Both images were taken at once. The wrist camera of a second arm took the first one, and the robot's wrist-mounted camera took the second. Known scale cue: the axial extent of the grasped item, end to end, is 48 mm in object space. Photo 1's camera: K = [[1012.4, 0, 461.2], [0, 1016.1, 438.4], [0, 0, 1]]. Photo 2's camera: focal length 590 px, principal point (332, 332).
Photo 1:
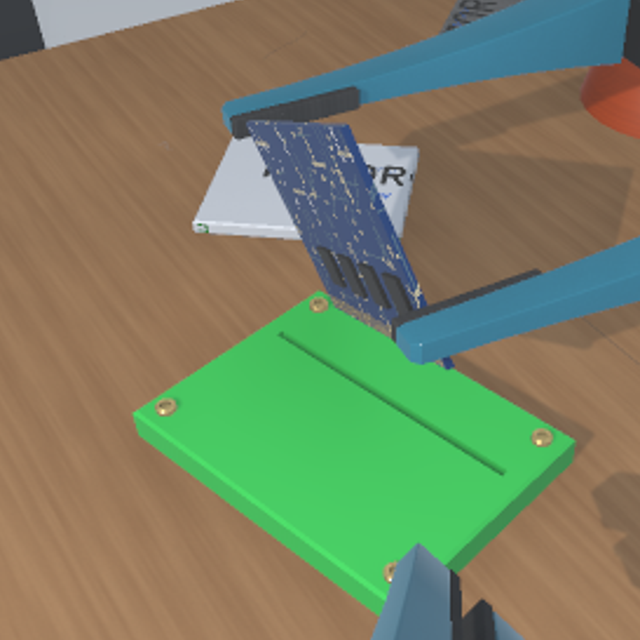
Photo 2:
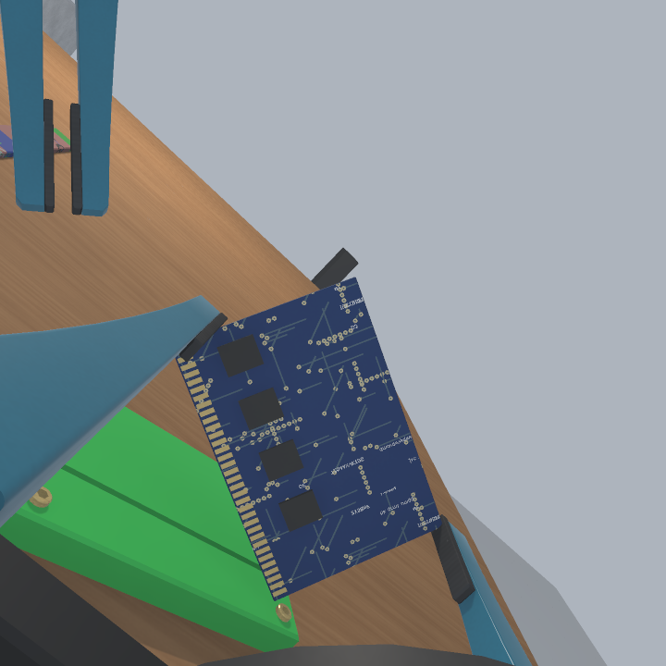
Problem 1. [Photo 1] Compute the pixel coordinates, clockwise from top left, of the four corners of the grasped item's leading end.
(336, 308), (342, 305), (452, 365), (444, 369)
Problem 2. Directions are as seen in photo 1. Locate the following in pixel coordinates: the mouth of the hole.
(385, 398)
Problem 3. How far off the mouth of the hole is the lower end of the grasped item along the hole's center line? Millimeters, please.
19 mm
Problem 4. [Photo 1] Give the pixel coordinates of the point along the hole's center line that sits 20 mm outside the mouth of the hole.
(382, 331)
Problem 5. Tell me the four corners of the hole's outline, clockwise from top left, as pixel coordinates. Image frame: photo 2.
(52, 457), (270, 570), (271, 576), (51, 463)
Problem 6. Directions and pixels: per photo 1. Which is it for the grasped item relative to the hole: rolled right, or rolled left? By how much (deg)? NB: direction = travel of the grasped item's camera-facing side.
left, 20°
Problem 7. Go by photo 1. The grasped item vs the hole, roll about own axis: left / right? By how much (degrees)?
left, 20°
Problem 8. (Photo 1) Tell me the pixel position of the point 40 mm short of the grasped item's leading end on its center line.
(306, 159)
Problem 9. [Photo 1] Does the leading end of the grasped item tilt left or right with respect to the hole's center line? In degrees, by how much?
right, 21°
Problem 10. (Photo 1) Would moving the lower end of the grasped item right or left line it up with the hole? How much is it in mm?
left, 1 mm
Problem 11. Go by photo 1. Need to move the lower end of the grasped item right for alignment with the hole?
no
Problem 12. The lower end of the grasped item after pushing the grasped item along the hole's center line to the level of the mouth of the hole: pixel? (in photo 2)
(174, 527)
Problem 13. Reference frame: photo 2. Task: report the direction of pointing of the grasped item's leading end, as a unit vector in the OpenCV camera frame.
[-0.92, 0.36, -0.14]
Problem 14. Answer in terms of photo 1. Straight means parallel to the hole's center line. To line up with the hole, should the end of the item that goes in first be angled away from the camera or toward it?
away
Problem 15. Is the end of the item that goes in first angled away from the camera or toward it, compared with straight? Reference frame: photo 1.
toward
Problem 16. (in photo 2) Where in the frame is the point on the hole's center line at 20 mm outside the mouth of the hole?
(226, 469)
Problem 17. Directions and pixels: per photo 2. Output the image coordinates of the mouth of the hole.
(173, 523)
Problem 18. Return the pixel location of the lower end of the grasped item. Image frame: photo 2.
(223, 477)
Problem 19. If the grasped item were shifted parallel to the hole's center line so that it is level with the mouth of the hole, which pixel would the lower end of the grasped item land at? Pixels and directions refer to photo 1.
(389, 395)
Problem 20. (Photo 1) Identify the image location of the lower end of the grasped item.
(386, 333)
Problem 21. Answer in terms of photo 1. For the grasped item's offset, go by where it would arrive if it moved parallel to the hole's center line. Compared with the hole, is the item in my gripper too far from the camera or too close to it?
It's too far from the camera.
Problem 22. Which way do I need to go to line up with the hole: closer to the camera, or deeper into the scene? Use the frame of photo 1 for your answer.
Closer to the camera.
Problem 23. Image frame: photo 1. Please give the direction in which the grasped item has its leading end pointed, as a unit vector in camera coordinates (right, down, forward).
[0.37, 0.82, 0.44]
